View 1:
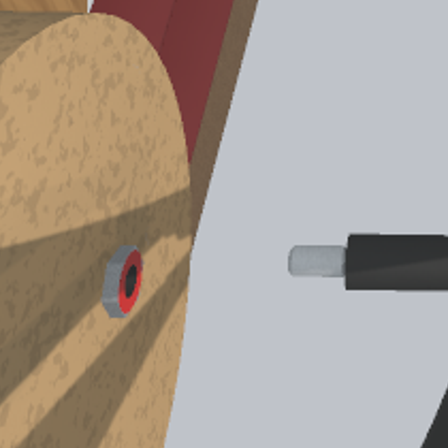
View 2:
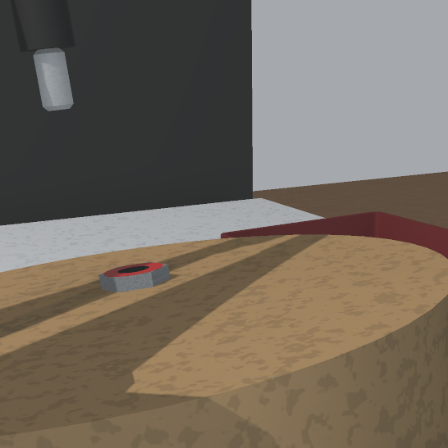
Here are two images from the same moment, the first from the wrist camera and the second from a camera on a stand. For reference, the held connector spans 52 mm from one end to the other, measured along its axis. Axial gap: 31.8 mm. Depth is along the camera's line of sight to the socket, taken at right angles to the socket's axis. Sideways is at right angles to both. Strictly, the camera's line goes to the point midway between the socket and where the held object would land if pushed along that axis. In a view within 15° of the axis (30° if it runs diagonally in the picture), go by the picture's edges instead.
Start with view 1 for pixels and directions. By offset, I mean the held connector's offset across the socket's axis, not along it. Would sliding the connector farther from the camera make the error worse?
No
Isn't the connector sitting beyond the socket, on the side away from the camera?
No
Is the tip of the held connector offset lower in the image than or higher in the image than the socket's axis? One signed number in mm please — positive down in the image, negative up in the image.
-4.0
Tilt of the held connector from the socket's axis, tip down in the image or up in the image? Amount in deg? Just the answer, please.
0°
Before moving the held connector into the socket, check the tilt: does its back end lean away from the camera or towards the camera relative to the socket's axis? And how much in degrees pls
0°
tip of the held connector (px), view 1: (289, 260)
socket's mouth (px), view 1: (130, 281)
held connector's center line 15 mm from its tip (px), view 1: (369, 261)
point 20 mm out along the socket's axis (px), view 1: (233, 282)
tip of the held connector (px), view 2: (59, 109)
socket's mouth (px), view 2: (133, 269)
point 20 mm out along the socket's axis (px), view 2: (115, 167)
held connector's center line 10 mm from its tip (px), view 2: (49, 54)
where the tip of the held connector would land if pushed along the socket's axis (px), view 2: (90, 276)
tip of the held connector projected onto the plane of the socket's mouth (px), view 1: (120, 258)
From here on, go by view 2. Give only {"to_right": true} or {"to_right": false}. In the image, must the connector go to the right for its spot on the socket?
{"to_right": true}
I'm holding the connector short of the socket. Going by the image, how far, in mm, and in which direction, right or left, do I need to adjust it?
8.1 mm, right
